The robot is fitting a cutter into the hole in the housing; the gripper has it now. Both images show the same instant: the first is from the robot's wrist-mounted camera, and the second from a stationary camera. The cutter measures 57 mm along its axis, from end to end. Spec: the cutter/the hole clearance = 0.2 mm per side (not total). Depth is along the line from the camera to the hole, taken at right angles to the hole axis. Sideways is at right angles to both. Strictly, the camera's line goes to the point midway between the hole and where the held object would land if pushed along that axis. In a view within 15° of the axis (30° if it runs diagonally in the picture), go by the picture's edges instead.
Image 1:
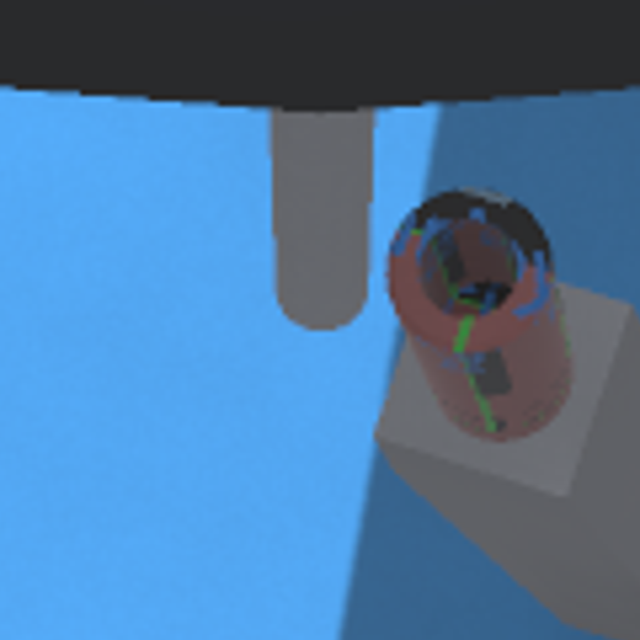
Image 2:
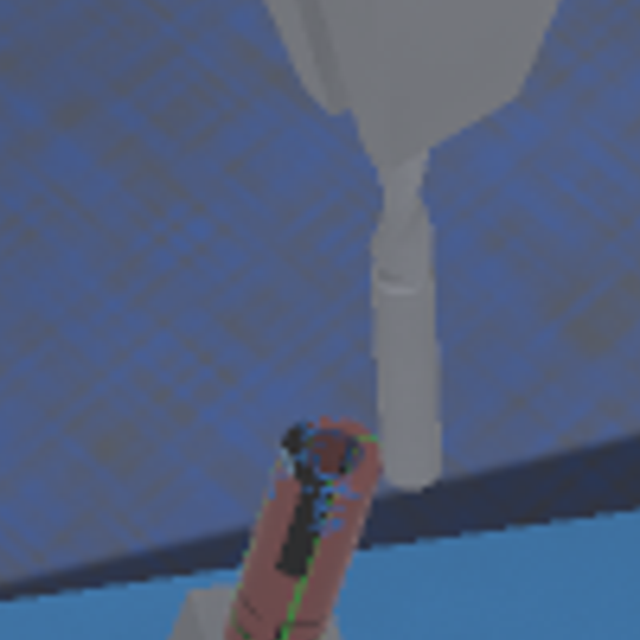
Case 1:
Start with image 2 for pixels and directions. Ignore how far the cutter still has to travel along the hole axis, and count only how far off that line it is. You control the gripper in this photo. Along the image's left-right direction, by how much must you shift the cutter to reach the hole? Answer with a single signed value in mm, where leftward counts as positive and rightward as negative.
+7 mm

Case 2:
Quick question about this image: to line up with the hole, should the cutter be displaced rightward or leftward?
It should be displaced leftward.

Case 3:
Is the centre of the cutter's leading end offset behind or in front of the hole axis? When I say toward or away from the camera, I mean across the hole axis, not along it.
In front

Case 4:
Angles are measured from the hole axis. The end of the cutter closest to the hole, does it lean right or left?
It leans right.
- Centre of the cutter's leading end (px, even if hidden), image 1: [321, 292]
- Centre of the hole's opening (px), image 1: [468, 268]
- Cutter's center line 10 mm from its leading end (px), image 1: [322, 200]
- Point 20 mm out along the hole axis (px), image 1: [434, 166]
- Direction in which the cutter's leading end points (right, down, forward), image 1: [0.00, 0.28, 0.96]
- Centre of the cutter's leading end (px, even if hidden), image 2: [412, 470]
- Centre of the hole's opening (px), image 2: [332, 451]
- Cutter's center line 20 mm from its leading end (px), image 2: [404, 313]
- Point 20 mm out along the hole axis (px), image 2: [384, 294]
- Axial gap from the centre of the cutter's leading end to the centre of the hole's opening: 4 mm
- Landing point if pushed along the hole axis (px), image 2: [400, 502]
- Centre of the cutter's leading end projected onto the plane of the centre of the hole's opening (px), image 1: [332, 310]

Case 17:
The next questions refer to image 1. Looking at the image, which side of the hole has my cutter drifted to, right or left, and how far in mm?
Left, 7 mm

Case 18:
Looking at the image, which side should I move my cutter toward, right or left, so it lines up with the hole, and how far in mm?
Right, 7 mm
